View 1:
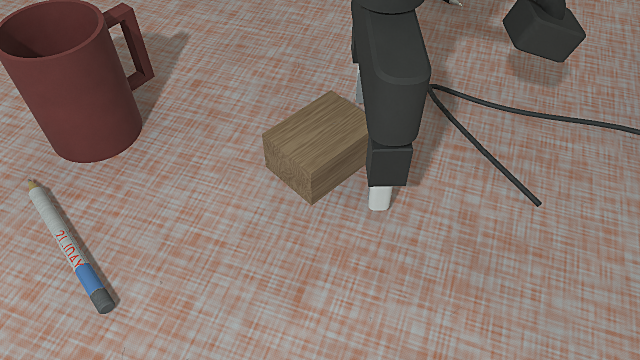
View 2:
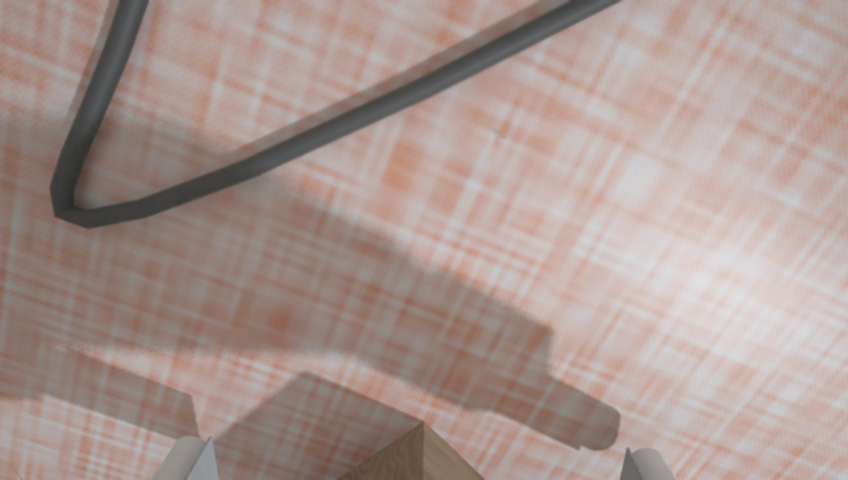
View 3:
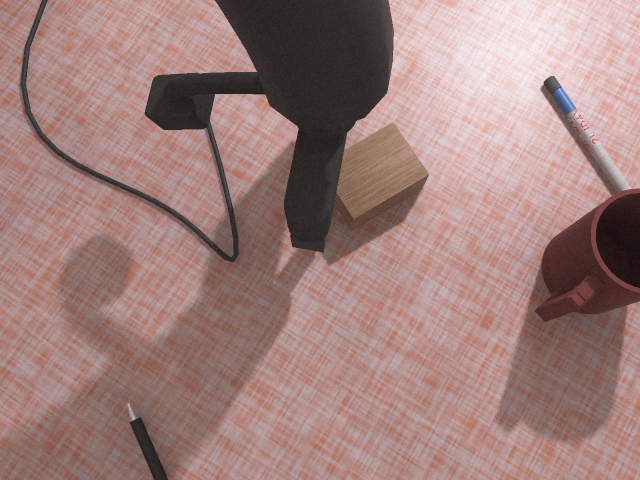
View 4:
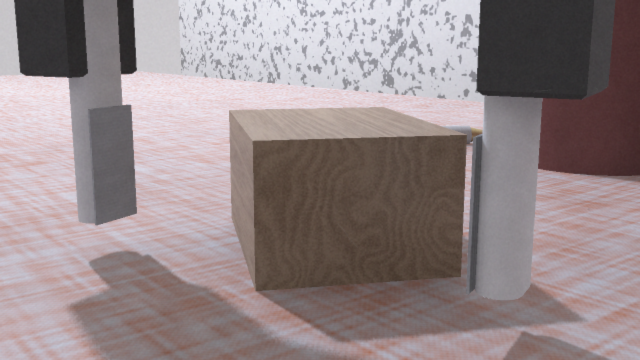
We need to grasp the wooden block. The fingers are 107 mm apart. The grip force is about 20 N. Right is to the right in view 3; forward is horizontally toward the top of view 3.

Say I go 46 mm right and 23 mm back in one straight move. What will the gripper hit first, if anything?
The wooden block
